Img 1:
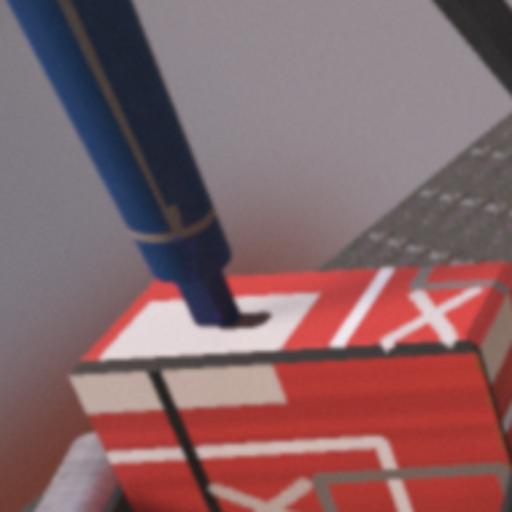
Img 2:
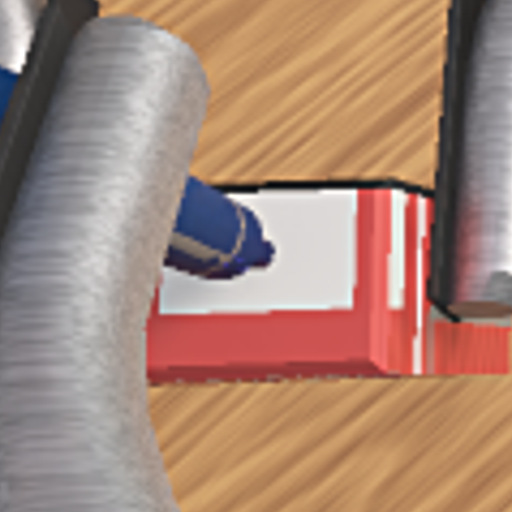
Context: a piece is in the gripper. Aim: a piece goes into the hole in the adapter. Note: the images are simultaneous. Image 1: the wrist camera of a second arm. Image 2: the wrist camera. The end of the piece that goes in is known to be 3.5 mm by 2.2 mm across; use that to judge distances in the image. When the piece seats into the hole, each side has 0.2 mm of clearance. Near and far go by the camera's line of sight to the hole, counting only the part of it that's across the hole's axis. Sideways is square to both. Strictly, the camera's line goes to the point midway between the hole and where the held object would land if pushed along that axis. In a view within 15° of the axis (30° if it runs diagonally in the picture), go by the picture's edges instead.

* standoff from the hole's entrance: 0 mm
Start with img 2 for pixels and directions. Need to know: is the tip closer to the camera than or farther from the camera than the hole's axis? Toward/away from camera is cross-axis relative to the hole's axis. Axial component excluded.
closer
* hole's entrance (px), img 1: (245, 320)
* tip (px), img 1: (218, 319)
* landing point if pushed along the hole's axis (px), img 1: (219, 322)
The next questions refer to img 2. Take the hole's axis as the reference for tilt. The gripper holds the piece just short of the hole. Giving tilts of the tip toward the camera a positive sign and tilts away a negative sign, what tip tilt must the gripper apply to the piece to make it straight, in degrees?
-2.4°
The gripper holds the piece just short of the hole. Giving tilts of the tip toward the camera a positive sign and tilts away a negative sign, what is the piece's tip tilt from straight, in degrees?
+2.4°
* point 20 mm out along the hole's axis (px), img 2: (115, 241)
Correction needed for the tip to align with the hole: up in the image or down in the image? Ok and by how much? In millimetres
0 mm
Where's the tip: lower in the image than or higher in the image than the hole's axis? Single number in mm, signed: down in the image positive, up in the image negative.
0
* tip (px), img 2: (251, 254)
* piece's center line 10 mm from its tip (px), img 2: (198, 231)
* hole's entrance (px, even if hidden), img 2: (225, 256)
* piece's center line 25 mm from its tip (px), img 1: (89, 39)
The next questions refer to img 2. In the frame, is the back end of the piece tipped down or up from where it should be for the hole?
up
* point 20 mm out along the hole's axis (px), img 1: (154, 91)
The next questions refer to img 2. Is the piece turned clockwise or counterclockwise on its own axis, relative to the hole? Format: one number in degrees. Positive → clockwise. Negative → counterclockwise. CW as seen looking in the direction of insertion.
6.4
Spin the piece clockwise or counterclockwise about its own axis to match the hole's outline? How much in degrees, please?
counterclockwise, 6.4 degrees
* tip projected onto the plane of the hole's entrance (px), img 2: (252, 254)
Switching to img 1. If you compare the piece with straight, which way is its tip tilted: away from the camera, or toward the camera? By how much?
Away from the camera, 5.9 degrees
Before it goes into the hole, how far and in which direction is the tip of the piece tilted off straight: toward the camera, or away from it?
5.9° away from the camera
